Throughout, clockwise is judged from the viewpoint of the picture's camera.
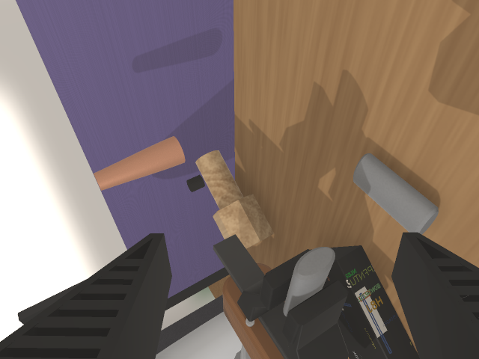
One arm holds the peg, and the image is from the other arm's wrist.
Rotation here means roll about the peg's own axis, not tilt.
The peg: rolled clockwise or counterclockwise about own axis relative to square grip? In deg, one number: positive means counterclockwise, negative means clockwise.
5
